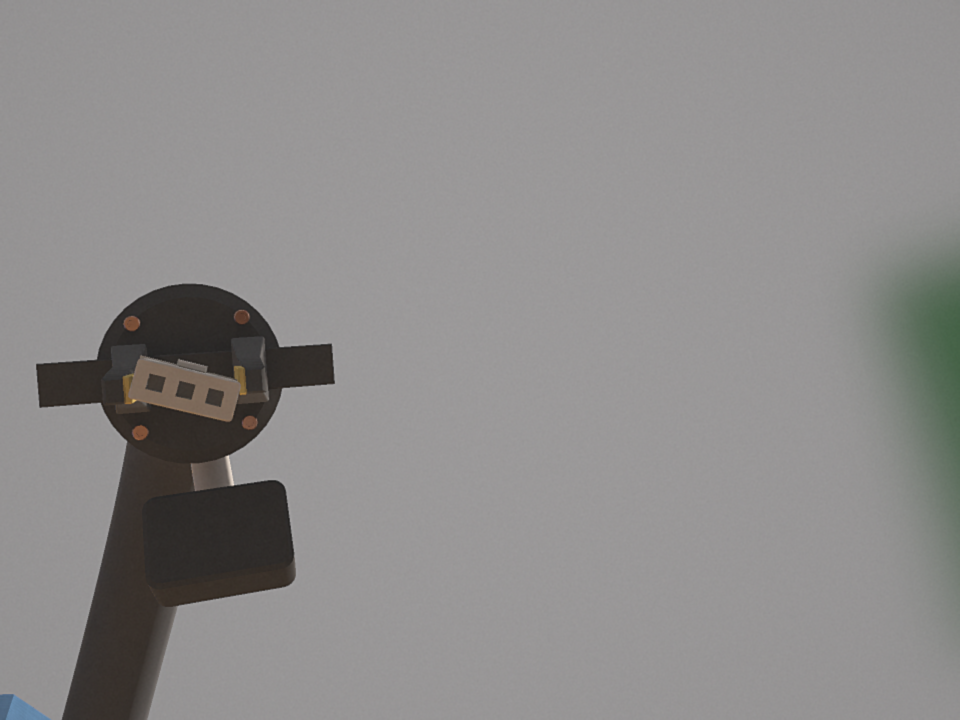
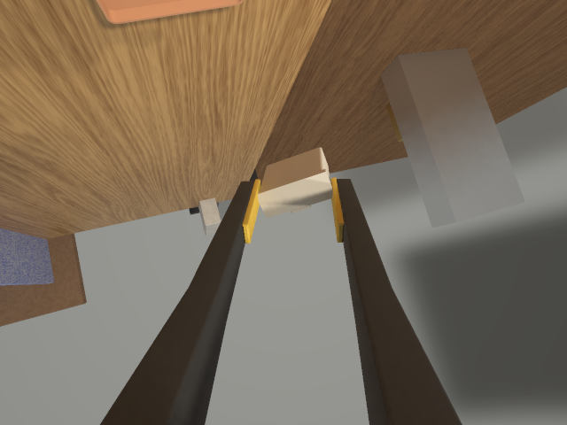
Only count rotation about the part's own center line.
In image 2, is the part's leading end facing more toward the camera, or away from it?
Away
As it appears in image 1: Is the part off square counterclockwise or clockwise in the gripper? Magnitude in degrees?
Clockwise, 19 degrees
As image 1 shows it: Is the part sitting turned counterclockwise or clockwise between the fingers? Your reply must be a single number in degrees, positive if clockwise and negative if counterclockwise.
19
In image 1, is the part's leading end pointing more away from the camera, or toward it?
Toward
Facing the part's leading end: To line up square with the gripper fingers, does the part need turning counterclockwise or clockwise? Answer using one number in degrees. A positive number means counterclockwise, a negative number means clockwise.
19
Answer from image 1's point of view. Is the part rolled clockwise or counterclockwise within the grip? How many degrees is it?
Clockwise, 19 degrees
